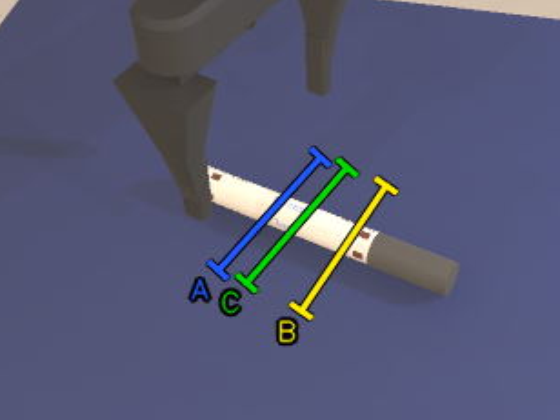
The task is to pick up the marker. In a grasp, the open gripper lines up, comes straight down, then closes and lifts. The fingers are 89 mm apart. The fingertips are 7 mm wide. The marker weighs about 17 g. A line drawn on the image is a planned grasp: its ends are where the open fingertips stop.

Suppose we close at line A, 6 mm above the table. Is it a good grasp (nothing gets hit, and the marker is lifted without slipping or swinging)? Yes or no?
Yes
